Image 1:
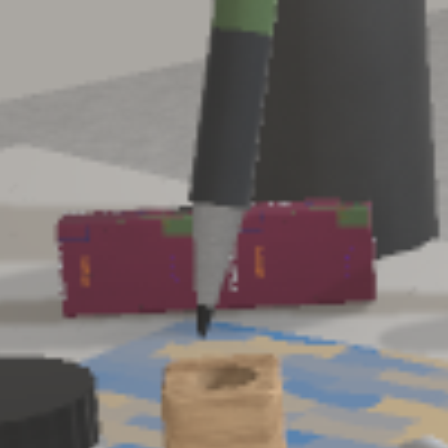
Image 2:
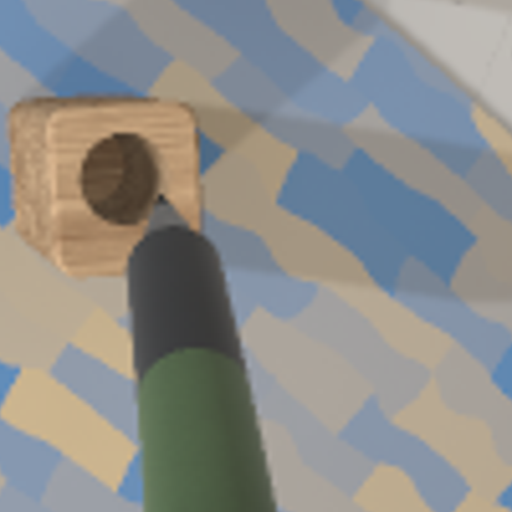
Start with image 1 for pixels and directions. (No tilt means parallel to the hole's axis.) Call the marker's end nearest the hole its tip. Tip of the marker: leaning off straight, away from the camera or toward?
Toward
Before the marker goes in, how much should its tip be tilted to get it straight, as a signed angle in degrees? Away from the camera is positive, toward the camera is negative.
+14°
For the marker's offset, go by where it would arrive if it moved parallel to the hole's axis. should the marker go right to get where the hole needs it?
yes
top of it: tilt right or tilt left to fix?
left
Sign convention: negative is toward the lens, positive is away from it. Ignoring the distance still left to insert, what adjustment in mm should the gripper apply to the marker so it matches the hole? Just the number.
-3.1
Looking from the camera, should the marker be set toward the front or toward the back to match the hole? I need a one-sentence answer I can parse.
It should be set toward the front.
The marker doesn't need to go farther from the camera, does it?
No, it doesn't.
